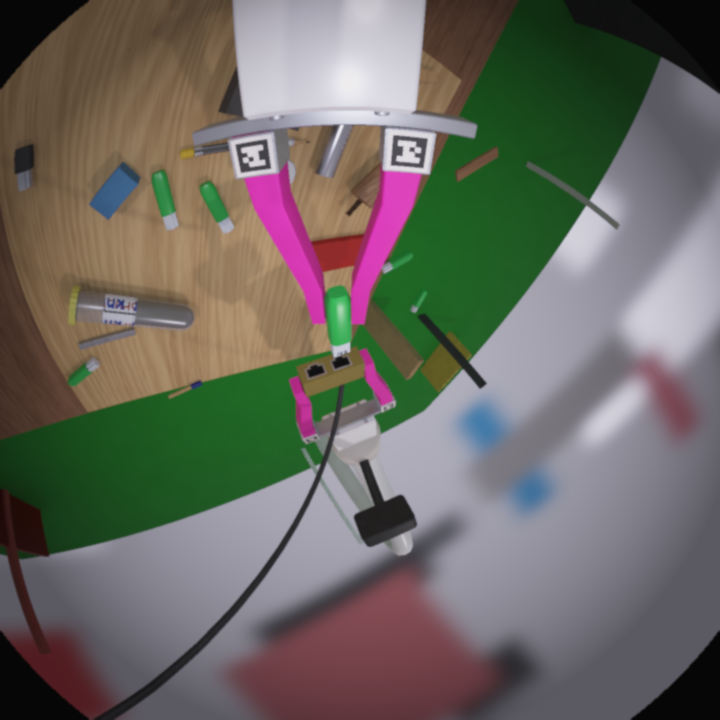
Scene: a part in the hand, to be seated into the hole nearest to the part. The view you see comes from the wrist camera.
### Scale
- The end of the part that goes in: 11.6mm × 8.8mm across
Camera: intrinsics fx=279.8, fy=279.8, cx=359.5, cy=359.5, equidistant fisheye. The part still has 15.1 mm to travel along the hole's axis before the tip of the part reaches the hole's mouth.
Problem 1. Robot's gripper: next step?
It's lined up and straight, so guide it straight in.

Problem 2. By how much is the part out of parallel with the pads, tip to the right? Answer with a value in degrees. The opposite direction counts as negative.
0
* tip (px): [340, 351]
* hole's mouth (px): [341, 362]
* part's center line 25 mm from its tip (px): [339, 328]
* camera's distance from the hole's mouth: 20.6 cm
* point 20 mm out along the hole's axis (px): [340, 346]
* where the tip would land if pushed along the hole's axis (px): [341, 362]
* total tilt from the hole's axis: 0°
